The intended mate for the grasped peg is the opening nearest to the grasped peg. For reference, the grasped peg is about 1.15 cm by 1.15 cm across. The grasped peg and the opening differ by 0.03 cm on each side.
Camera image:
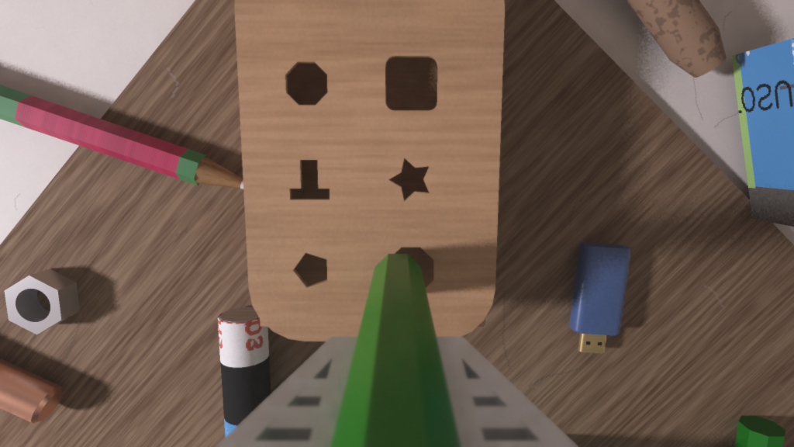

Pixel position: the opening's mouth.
[410, 270]
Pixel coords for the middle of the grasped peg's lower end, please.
[397, 276]
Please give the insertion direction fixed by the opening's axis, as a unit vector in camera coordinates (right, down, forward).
[0.00, -0.15, 0.99]
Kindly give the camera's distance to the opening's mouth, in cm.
12.0 cm
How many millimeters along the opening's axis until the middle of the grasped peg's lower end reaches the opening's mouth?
Can't tell exactly when looking along the axis: about 0 to 9 mm. A look from the side would help.
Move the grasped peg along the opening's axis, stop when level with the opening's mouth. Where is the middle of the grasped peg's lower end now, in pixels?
[397, 272]
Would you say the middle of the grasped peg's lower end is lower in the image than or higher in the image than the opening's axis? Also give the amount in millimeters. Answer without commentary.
lower, 1 mm
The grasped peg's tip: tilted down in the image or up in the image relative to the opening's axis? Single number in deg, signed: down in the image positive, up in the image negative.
2.2
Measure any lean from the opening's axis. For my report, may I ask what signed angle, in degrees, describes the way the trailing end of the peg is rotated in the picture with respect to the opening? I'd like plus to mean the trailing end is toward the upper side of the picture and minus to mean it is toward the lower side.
+2.2°
